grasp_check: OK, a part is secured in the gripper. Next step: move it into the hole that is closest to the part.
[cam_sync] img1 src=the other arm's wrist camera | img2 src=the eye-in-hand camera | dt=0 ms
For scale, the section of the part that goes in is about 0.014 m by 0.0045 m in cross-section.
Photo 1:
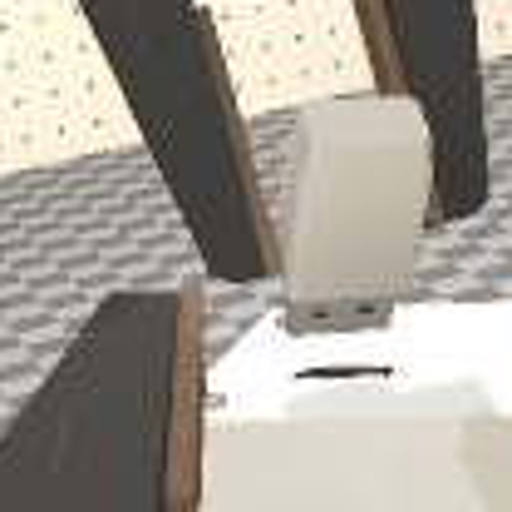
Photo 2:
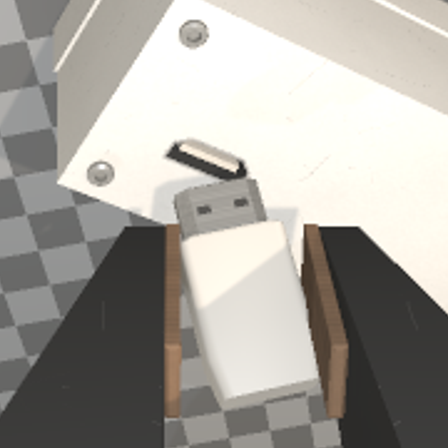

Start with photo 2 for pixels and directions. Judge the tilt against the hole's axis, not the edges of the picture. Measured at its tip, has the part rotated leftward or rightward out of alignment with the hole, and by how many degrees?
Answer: Leftward, 5°

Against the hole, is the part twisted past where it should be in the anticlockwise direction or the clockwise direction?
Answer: anticlockwise

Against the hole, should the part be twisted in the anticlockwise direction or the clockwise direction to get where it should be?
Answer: clockwise

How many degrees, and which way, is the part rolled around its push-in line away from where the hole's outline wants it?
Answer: 31° counterclockwise.

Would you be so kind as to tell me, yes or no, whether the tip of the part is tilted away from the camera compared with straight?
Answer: No
